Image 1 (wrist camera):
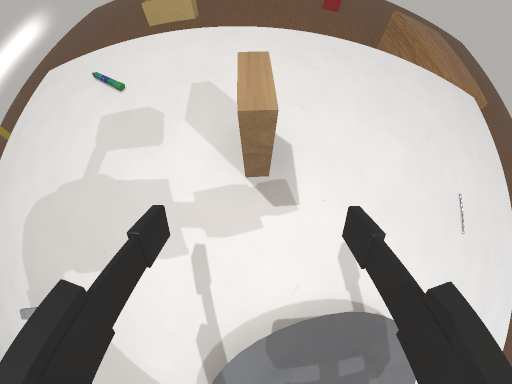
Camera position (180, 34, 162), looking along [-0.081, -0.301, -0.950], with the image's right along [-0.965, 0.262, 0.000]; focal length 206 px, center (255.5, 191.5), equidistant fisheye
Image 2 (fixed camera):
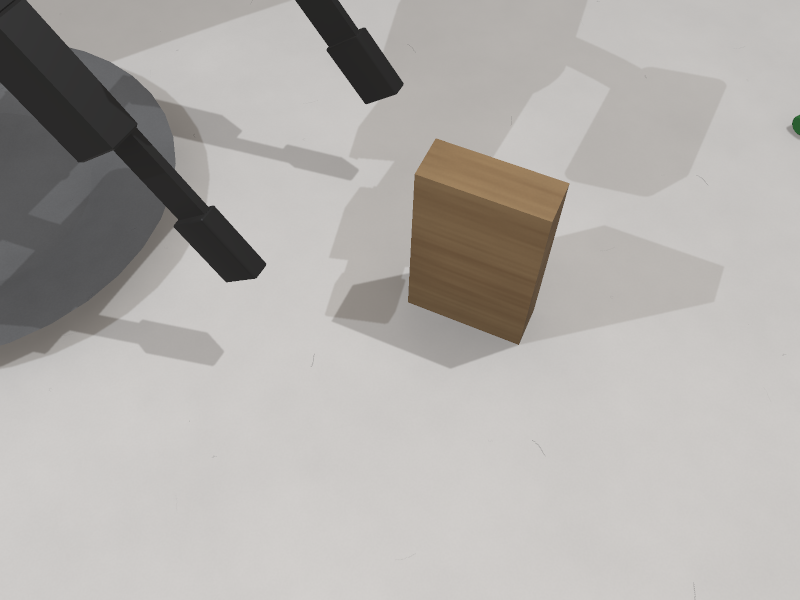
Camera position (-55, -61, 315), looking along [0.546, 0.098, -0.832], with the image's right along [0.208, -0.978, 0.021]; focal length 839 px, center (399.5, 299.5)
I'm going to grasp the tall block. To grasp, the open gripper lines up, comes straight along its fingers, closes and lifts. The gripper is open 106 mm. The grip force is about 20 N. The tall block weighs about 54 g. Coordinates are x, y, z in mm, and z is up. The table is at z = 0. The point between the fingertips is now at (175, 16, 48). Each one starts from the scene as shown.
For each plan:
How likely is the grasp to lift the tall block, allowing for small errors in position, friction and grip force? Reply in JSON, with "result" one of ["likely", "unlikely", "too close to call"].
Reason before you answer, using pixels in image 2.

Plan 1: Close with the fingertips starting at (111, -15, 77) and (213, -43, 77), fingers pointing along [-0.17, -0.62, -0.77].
Open fingertips: (354, 269) and (480, 85)
Their height above the table: 77 mm
Way in: clear.
The fingers overlap it by 6 mm from their tips.
Width at the pads: 20 mm
Once gripped, the pads press on it head-on.
Weight: about 54 g
Center of mass: (480, 249)
The pads can hold that.
Answer: {"result": "likely"}

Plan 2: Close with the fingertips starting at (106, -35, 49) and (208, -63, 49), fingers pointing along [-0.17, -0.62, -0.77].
Open fingertips: (405, 332) and (517, 148)
Their height above the table: 49 mm
Way in: clear.
The fingers overlap it by 40 mm from their tips.
Width at the pads: 21 mm
Once gripped, the pads press on it head-on.
Weight: about 54 g
Center of mass: (480, 249)
The pads can hold that.
Answer: {"result": "likely"}

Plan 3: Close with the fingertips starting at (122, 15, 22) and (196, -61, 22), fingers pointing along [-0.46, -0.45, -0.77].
Open fingertips: (294, 311) and (501, 209)
Their height above the table: 22 mm
Way in: clear.
The fingers overlap it by 14 mm from their tips.
They meet a corner or a slope.
That's too steep for friction to hold.
Answer: {"result": "unlikely"}
